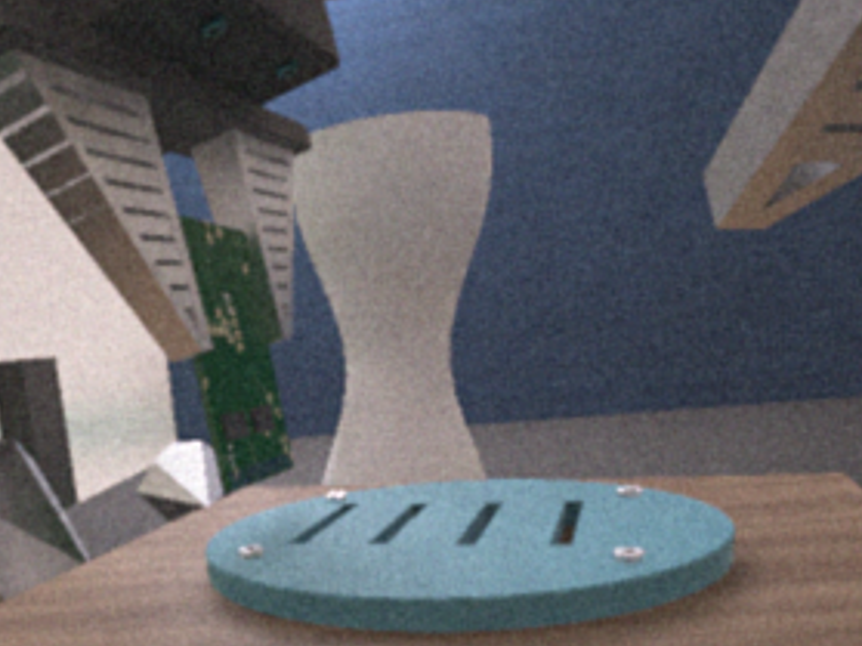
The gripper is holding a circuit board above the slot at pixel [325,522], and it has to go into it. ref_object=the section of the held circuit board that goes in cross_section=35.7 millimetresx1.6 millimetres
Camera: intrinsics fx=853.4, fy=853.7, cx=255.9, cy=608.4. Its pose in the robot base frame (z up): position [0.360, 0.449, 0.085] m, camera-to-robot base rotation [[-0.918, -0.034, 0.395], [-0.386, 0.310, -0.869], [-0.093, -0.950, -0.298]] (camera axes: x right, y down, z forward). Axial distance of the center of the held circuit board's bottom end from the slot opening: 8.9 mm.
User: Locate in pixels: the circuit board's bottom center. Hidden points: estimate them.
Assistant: (262, 480)

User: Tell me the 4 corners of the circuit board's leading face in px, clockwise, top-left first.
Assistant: (223, 495), (288, 469), (295, 468), (230, 493)

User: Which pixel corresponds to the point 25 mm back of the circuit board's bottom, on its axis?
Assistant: (236, 363)

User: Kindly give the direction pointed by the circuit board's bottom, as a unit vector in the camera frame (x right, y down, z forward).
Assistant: [0.22, 0.95, 0.21]

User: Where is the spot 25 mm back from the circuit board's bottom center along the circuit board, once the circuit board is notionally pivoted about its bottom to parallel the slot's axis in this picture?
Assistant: (251, 360)

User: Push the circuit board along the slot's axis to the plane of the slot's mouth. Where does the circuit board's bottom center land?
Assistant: (265, 521)

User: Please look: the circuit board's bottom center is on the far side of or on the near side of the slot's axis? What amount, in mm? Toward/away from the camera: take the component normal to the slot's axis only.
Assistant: Can't tell exactly from this view: somewhere between 3.0 mm to the near side and 10.0 mm to the far side. I'd look again from closer, or from another side.

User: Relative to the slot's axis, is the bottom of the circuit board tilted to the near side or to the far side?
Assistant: Near side

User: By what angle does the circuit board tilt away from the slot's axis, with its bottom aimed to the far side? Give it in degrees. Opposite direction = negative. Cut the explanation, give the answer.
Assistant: -5

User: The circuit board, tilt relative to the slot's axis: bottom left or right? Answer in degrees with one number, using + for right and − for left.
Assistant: 7

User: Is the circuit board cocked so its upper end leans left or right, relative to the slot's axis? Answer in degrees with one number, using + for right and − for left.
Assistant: -7

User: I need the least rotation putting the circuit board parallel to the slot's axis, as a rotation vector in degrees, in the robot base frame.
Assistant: [-2, -8, 0]

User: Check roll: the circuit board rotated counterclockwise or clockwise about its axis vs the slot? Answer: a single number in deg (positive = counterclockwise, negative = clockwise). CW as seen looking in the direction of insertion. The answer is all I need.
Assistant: -1

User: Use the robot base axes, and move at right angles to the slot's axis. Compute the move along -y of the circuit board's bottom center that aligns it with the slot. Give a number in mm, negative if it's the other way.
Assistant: -1.6

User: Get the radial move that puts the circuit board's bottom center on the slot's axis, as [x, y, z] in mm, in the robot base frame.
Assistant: [-14.4, 1.6, 0.0]

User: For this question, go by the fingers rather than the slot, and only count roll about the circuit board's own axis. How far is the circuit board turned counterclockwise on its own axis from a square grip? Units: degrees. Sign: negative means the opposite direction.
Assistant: 0
